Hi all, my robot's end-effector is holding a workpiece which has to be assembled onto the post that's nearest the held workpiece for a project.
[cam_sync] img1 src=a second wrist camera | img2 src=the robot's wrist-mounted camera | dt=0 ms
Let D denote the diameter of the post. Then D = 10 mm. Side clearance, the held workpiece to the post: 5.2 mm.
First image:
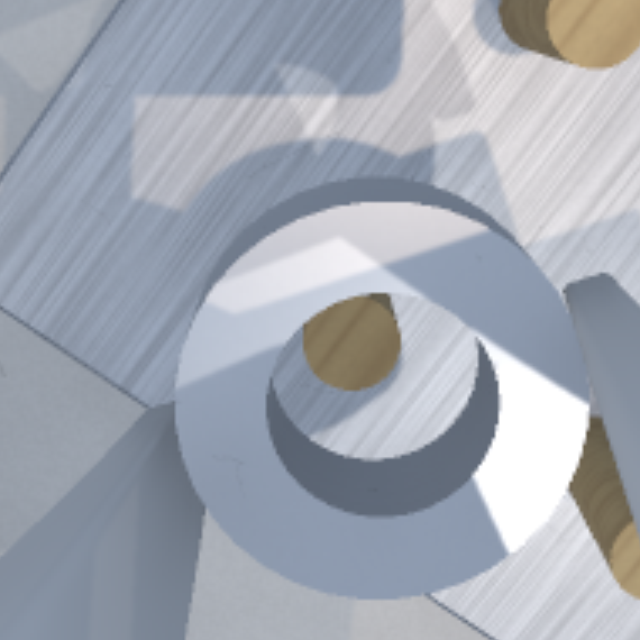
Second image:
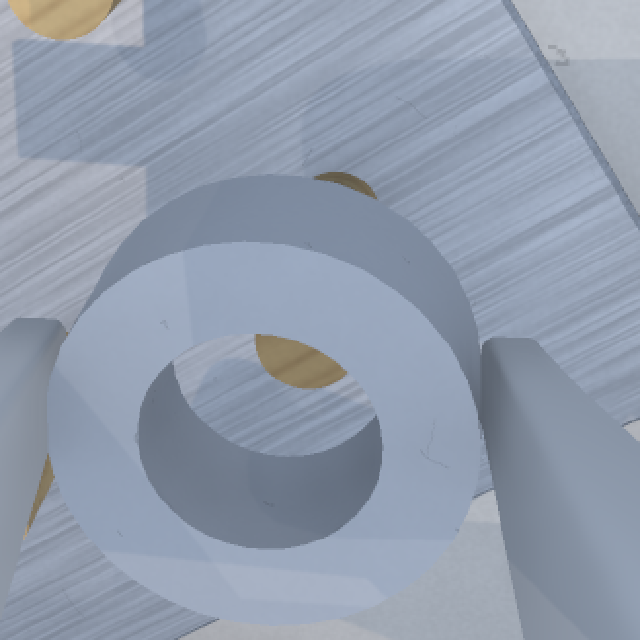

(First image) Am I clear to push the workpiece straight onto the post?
Yes. It's lined up and straight, so push it straight on.
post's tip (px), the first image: (352, 343)
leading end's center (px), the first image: (374, 360)
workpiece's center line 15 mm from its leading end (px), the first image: (383, 404)
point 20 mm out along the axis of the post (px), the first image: (360, 400)
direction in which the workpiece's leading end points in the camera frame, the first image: [-0.04, -0.23, 0.97]
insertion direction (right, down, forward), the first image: [-0.04, -0.23, 0.97]
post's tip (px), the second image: (306, 342)
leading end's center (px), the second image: (281, 359)
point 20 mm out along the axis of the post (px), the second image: (282, 447)
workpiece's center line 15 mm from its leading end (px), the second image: (260, 440)
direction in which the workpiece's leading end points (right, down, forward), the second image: [0.13, -0.41, 0.90]
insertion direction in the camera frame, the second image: [0.13, -0.41, 0.90]
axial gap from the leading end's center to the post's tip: 5.6 mm
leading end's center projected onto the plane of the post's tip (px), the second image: (288, 332)
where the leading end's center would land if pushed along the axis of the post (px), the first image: (371, 345)
